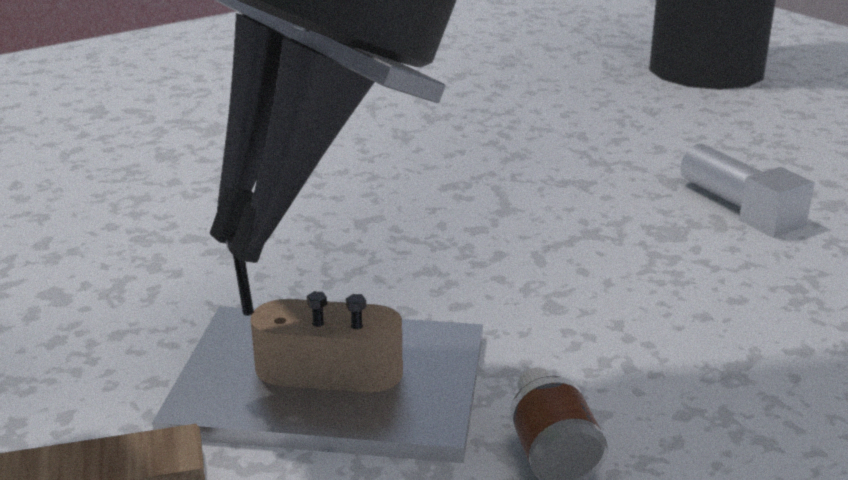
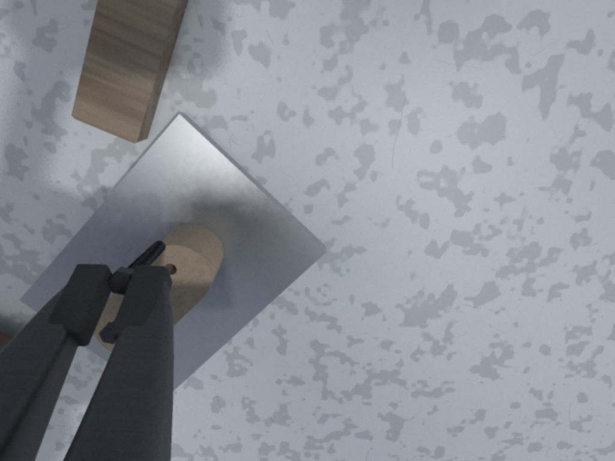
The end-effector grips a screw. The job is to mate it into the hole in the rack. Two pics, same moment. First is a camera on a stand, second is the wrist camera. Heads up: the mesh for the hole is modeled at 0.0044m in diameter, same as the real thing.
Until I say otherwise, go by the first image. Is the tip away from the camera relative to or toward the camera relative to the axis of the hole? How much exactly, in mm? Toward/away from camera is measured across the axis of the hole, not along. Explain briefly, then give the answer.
The first image: tip at [248, 313], hole at [280, 320]
The second image: tip at [159, 246], hole at [170, 269]
Let g be the gap along the axis, d the offset away from the first image's camera, and s the offset to the right in the first image
s ≈ -10.5 mm
In the first image it looks 3.6 mm out along the axis: 0.85 g + 0.53 d + 0.01 s = 3.6
In the second image it looks -7.0 mm across the axis (right is positive): 0.98 d + 0.19 s = -7.0
Solving: g = 7.5 mm, d = -5.1 mm
So: toward, 5.1 mm

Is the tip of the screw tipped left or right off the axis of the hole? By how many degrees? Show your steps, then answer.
Tip at [248, 313]
10 mm back along its center line: [244, 288]
If it were straight, that would be at [246, 287]
The difference has a component of 1.8 px left
At about 3.02 px/mm, that's 1.8 / 3.02 = 0.6 mm
Its rear end leans asin(0.6 / 10) = 3° that way, so its tip points right
So: right, 3°

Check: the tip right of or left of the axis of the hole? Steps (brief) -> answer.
Tip at [248, 313], hole at [280, 320]
Gap along the axis ≈ 7.5 mm
Pushed straight in, it lands at [250, 331]
Its miss has a component of 30.6 px left
Scale that way ≈ 2.92 px/mm
Offset = 30.6 / 2.92 = 10.5 mm
So: left
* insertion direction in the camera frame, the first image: [0.00, 0.88, 0.47]
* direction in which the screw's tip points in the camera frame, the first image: [0.06, 0.87, 0.49]
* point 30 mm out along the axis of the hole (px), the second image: [136, 316]
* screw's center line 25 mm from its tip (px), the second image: [128, 277]
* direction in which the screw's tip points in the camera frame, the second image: [-0.02, -0.29, 0.96]
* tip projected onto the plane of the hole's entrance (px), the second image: [167, 237]
